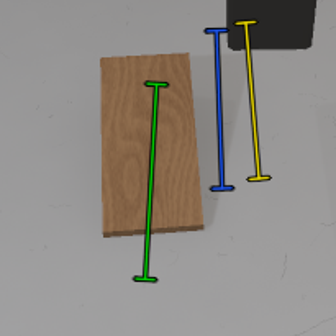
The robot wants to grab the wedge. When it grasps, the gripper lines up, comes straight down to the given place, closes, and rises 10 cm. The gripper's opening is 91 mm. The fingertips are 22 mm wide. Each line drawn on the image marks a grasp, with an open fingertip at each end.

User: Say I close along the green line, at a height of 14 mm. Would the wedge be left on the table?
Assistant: Yes
